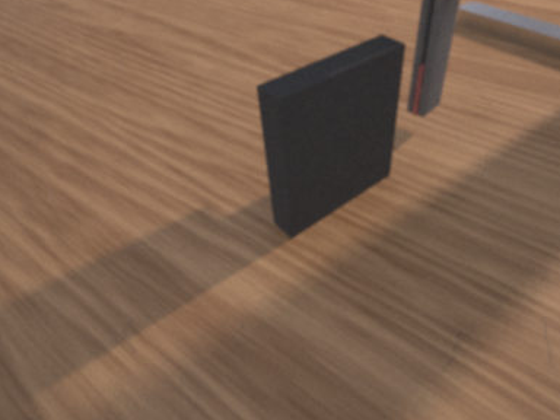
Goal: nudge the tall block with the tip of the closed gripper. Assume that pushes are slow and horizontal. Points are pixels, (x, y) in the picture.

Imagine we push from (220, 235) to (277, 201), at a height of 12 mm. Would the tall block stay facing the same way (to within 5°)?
Yes.
